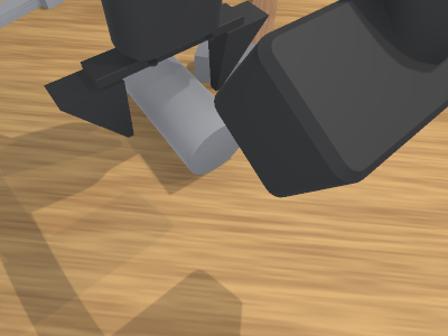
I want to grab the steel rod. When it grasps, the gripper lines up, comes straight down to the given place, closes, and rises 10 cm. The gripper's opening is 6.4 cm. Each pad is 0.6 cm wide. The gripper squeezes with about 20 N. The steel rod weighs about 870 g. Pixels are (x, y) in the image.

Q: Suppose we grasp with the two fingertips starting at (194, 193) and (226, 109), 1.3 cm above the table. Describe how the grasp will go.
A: It slips out as the fingers close.
